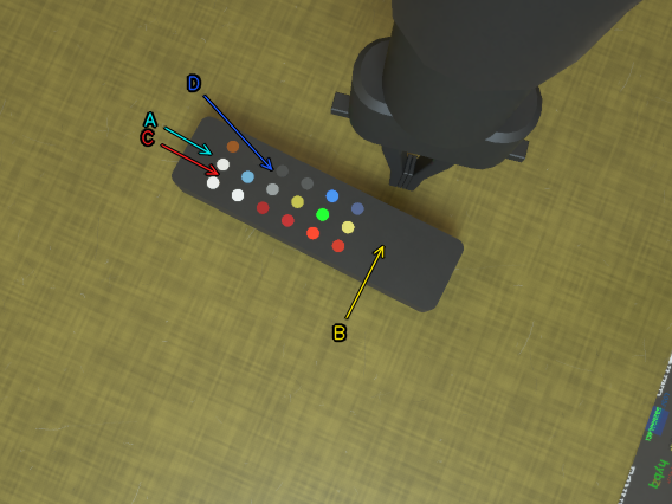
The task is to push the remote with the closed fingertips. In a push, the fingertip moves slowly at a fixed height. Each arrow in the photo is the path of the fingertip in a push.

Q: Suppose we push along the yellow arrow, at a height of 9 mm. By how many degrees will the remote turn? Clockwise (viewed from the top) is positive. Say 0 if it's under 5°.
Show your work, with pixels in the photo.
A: The push goes from [346, 317] to [382, 246].
In the photo, it goes mostly up.
The center of mass is at [316, 215].
The push's line passes right of the center of mass.
Pushing up, right of the center of mass, turns it counterclockwise.
Answer: -17
